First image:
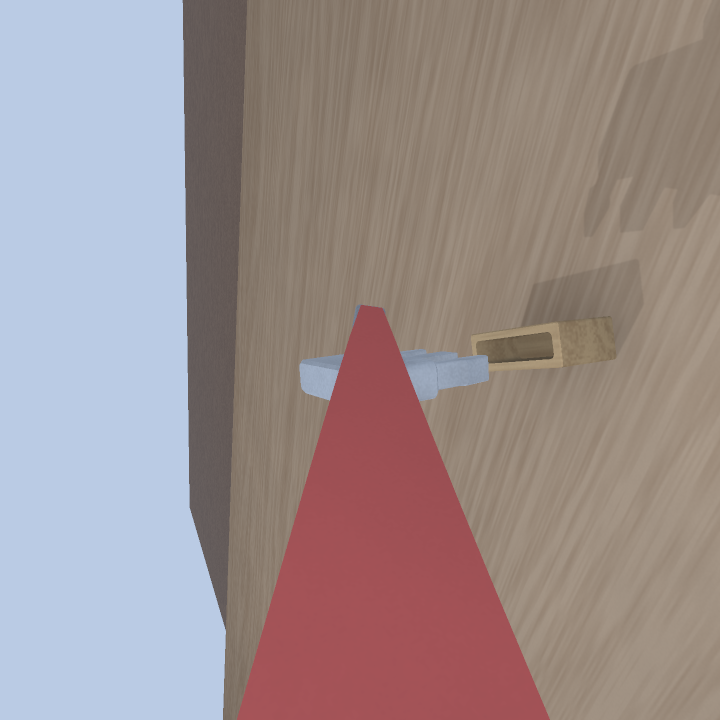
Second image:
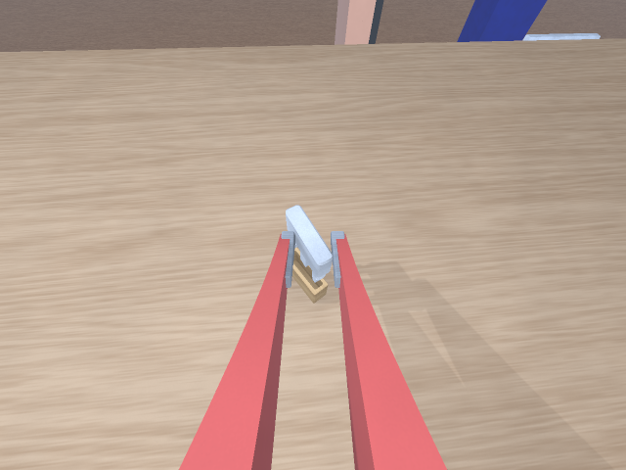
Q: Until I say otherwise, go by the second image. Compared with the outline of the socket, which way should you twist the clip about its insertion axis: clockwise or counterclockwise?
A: Twist it counterclockwise.
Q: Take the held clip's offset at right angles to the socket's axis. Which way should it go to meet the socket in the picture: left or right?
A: Left
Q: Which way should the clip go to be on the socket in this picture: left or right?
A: left
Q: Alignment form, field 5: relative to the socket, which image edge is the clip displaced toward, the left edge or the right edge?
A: Right edge
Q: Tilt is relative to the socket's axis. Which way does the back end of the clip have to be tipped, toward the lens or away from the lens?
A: Away from the lens
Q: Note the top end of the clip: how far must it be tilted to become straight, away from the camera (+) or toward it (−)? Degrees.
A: 3°
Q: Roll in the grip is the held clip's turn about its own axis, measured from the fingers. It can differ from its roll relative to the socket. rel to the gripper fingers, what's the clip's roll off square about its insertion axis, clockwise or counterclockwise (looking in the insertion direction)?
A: counterclockwise
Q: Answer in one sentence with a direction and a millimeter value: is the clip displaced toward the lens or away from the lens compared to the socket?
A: It is displaced 5.7 mm toward the lens.
